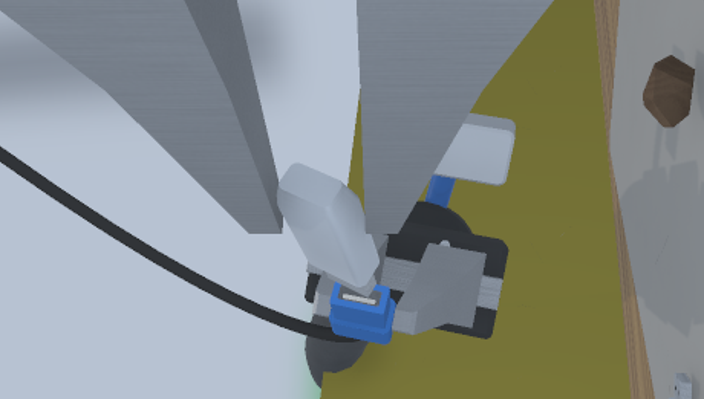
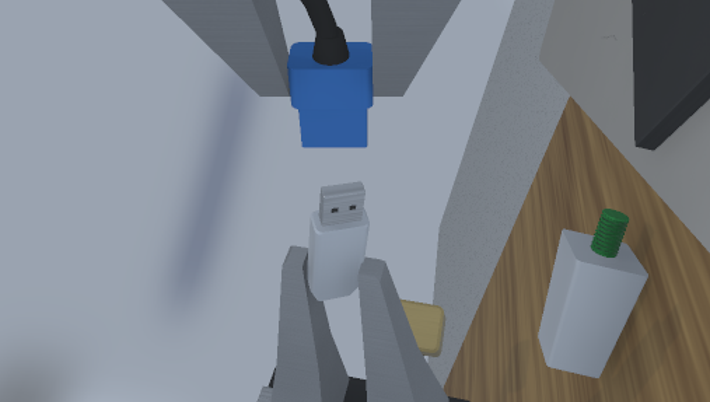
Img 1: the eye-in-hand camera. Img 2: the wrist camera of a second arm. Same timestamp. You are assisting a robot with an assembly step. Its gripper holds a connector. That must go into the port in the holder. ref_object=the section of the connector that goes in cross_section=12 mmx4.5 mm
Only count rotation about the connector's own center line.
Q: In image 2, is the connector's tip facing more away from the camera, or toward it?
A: Toward
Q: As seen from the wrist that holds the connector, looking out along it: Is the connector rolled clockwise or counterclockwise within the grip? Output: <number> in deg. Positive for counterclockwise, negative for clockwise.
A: -30
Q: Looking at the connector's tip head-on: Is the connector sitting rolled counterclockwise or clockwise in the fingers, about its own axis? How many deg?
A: 30 degrees counterclockwise
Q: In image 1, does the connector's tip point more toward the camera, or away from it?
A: Away
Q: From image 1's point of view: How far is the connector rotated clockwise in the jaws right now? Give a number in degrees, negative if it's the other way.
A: 30
